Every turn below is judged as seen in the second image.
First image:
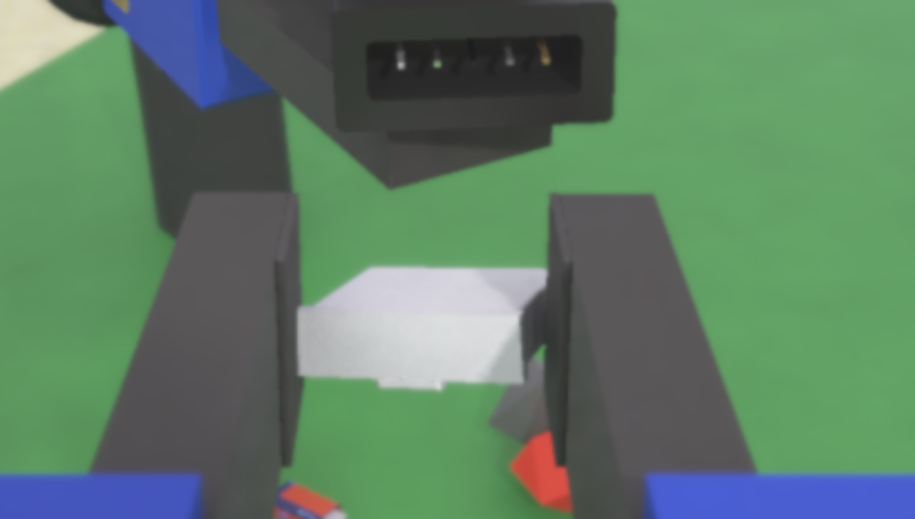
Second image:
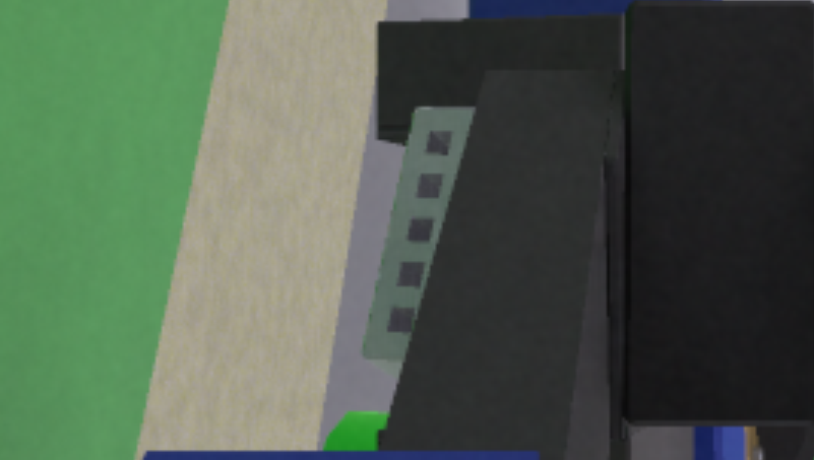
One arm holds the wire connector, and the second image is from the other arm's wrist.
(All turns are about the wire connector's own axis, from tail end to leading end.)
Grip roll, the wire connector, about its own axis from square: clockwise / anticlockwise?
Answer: clockwise
